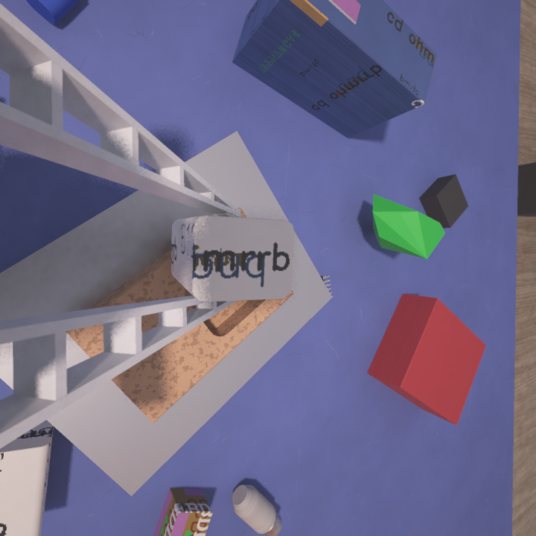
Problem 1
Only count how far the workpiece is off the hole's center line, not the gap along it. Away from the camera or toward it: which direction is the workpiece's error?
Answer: Toward the camera.
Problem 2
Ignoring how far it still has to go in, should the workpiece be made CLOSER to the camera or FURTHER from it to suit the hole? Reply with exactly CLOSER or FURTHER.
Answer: FURTHER
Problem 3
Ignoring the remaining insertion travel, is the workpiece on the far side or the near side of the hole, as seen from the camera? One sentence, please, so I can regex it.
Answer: It is on the near side.
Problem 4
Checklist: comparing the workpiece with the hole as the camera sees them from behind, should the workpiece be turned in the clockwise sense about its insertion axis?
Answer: No
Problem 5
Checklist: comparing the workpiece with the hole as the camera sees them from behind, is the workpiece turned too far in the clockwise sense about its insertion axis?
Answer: Yes
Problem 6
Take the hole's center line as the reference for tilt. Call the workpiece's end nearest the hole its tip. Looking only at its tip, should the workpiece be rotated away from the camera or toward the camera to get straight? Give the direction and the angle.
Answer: Toward the camera, 5°
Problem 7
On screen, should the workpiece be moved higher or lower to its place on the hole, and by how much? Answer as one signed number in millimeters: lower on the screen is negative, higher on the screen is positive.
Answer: -18 mm
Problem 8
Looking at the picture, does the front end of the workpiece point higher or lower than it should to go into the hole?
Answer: higher
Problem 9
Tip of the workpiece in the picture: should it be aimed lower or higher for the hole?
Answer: lower
